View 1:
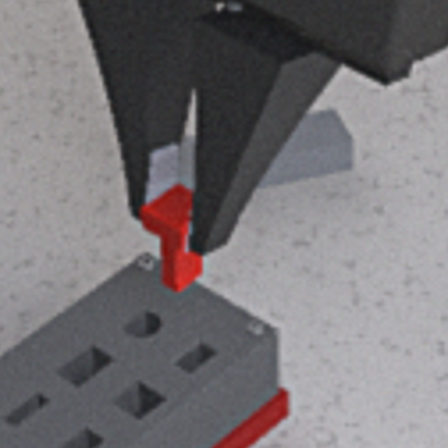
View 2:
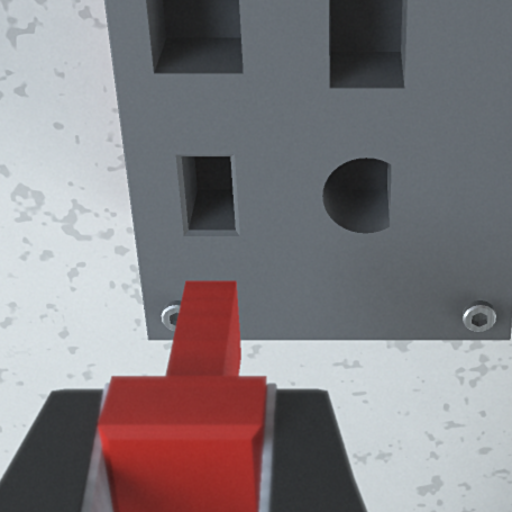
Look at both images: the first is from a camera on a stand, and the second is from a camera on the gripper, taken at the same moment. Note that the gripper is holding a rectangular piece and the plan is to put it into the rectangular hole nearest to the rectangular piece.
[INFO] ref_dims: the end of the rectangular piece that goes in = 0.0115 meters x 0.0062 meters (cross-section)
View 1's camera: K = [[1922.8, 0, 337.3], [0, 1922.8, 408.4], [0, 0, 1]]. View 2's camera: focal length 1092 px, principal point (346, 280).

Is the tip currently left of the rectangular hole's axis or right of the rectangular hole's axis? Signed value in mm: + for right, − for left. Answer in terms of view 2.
4
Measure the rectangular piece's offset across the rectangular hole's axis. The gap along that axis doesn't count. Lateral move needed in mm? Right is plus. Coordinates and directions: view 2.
-4 mm
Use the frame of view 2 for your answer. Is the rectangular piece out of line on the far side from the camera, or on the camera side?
On the camera side, 1 mm.
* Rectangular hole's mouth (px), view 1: (195, 356)
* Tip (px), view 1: (182, 279)
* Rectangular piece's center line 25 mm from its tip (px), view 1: (179, 215)
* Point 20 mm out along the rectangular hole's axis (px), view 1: (193, 309)
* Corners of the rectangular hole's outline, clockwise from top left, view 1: (173, 362), (200, 341), (216, 351), (190, 372)
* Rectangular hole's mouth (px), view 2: (208, 196)
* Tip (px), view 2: (214, 319)
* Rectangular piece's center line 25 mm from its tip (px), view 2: (190, 460)
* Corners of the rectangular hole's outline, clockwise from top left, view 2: (180, 158), (230, 158), (235, 232), (187, 232)
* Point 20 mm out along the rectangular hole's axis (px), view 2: (192, 272)
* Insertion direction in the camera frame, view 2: [0.00, -0.57, 0.82]
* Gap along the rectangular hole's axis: 30 mm
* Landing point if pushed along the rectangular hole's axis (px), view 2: (234, 196)
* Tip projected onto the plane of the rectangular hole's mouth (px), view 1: (186, 351)
